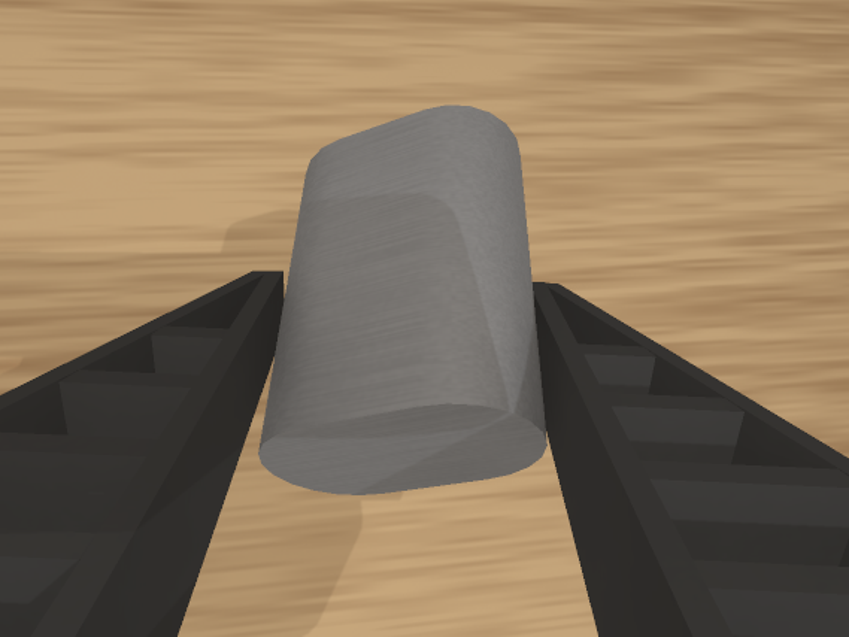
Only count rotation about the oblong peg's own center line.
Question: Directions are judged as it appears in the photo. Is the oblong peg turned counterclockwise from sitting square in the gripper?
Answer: yes
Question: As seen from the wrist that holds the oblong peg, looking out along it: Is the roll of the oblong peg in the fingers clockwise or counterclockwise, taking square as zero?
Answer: counterclockwise
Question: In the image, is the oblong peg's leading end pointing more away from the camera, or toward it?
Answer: away
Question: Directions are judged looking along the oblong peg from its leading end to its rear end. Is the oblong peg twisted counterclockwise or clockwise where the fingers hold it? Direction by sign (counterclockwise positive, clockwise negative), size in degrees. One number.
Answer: -27
